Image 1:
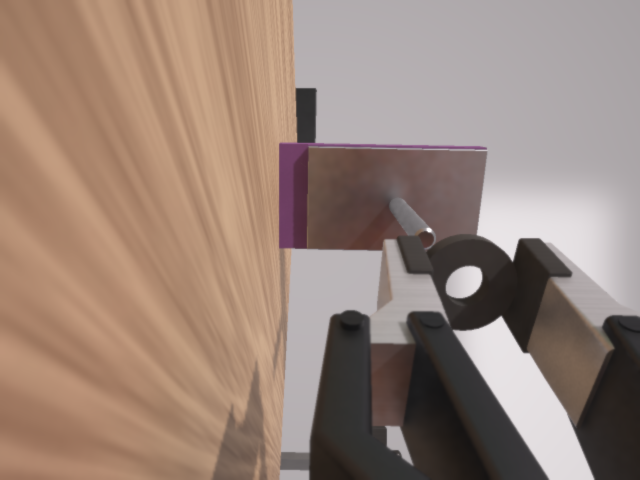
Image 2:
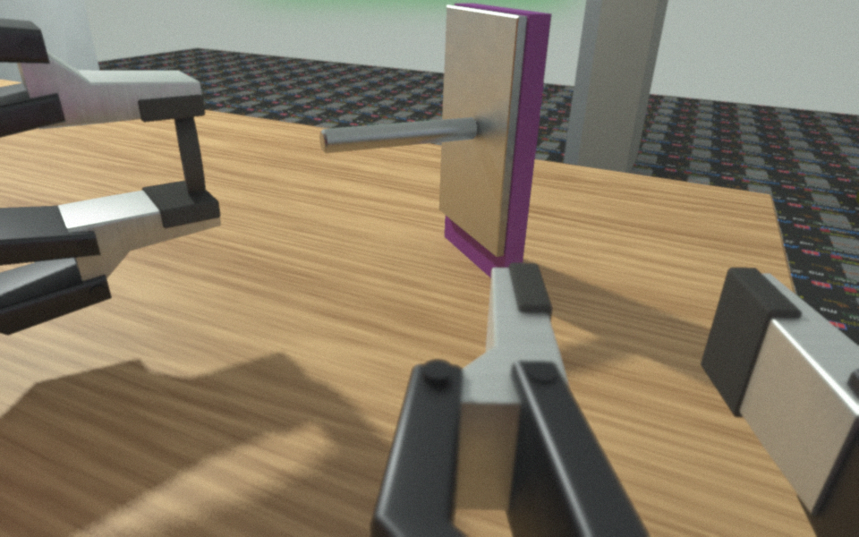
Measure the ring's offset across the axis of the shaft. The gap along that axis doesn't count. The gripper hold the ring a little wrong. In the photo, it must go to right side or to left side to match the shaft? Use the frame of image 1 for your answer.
Left side
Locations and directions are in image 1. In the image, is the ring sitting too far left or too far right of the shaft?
Right
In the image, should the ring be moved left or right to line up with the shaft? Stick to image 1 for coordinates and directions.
Left
